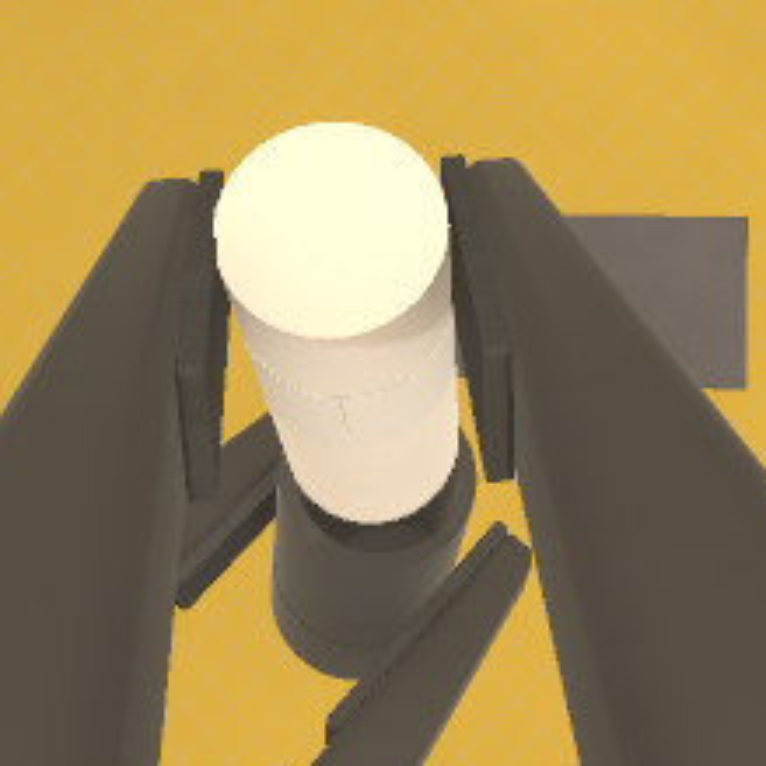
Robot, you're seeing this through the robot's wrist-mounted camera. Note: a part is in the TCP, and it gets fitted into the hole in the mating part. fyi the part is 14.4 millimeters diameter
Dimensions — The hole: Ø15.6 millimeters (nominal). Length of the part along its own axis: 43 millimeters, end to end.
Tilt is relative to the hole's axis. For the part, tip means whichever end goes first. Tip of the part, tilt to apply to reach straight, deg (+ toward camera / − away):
9°
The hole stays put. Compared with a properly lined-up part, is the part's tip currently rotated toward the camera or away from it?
The tip is rotated 9° away from the camera.
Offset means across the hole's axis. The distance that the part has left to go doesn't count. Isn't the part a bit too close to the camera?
Yes
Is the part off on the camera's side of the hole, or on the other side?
the camera's side
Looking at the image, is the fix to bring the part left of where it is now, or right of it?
The fix is to bring it right.
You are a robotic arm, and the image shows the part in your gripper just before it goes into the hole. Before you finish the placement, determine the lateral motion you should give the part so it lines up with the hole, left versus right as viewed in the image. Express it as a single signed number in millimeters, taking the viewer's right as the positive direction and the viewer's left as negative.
+0.9 mm
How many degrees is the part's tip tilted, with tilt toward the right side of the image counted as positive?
6°
